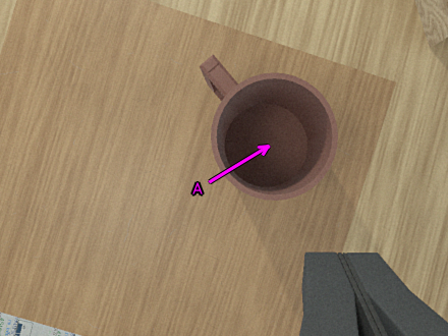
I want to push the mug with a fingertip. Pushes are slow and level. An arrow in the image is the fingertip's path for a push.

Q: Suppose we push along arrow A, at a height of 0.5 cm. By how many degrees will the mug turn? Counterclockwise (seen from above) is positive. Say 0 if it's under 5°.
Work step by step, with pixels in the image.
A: The push goes from (210, 181) to (268, 146).
In the image, it goes mostly right.
The center of mass is at (263, 136).
The push's line passes below the center of mass.
Pushing right, below the center of mass, turns it counterclockwise.
Answer: 23
